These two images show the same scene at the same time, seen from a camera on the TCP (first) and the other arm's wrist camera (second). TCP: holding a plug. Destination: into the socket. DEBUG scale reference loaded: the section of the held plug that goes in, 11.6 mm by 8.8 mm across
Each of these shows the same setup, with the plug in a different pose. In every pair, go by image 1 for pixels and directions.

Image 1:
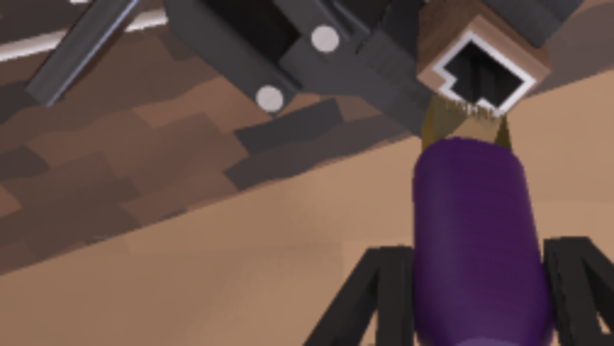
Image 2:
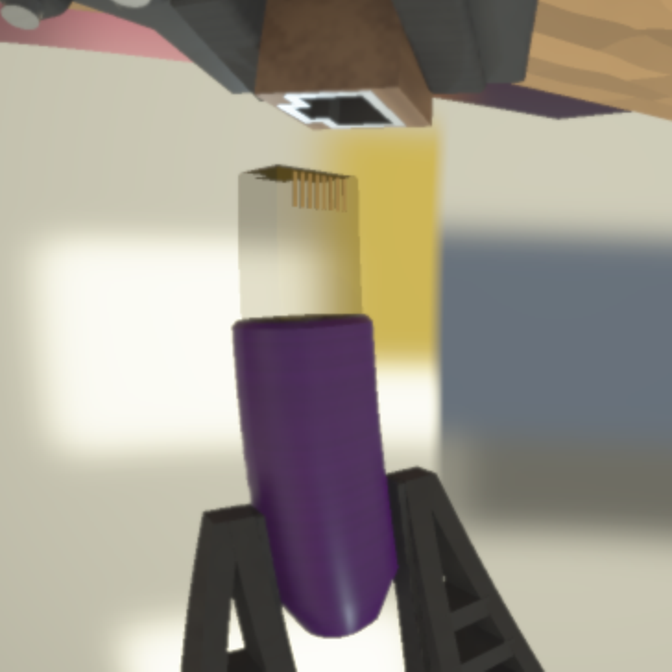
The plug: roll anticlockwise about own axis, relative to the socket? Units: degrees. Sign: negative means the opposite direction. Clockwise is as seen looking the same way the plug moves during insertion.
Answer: 25
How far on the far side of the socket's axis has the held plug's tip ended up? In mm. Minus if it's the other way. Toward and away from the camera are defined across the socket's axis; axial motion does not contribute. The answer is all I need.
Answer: 4
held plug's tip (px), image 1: (462, 119)
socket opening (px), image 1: (483, 74)

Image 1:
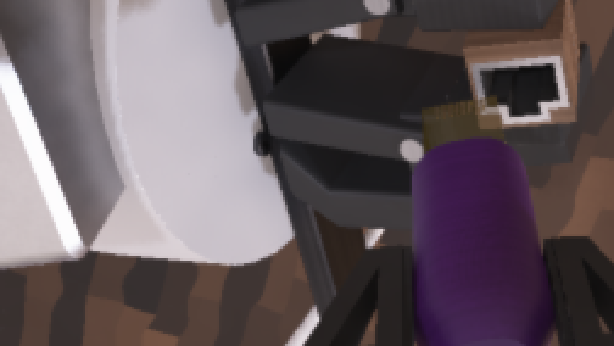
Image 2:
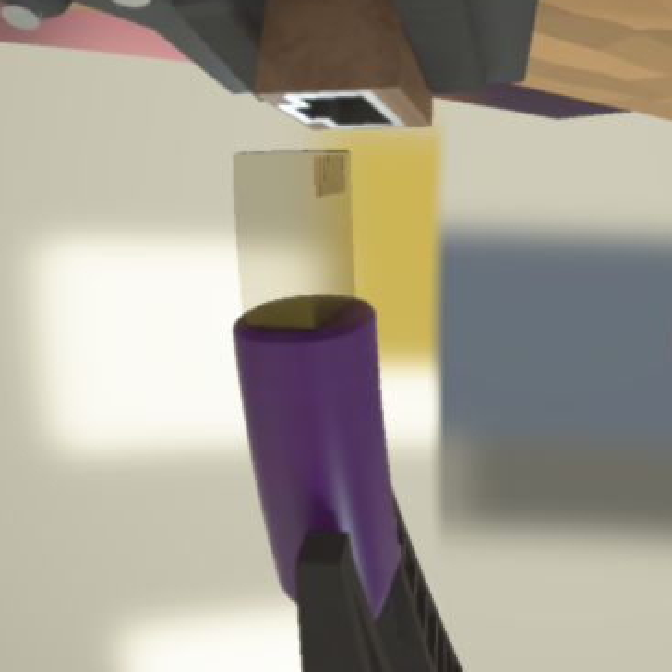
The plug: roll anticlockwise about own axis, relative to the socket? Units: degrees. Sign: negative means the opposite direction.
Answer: -1
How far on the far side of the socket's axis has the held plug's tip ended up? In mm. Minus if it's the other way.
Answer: 5
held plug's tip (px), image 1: (462, 119)
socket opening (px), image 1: (519, 85)

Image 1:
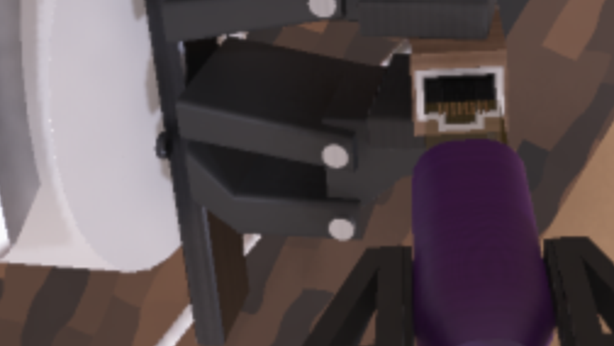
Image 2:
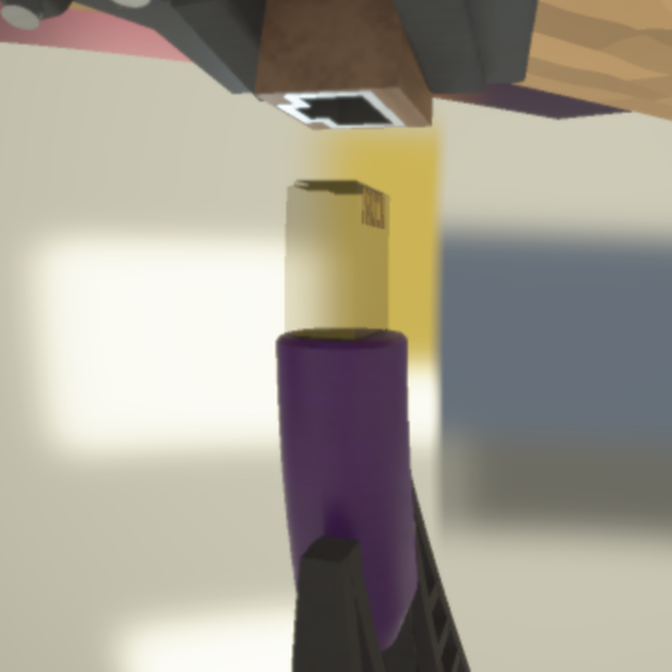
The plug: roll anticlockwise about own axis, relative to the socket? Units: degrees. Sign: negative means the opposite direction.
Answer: 0
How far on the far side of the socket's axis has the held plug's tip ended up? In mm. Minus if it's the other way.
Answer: 0
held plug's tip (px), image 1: (462, 119)
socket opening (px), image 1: (460, 93)

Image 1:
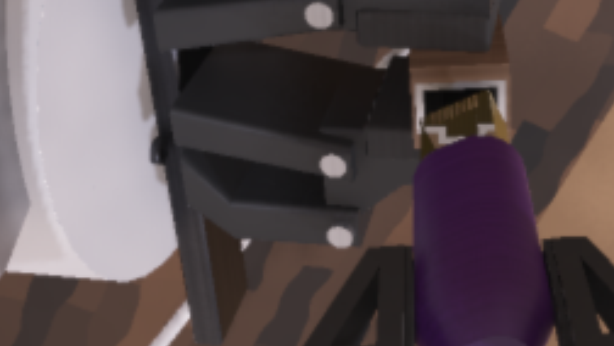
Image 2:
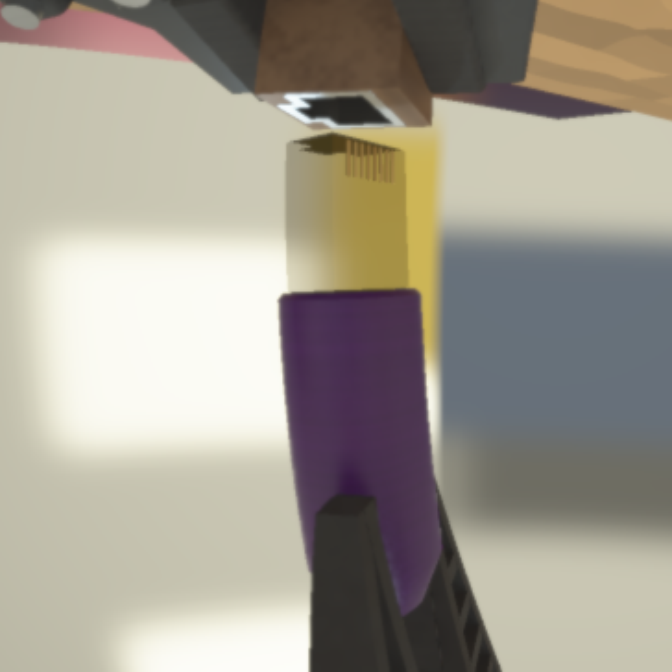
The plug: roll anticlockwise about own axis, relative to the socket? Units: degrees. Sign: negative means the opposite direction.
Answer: 23
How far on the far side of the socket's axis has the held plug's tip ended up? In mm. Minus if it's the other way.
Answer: 0
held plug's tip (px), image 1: (462, 119)
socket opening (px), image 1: (461, 106)
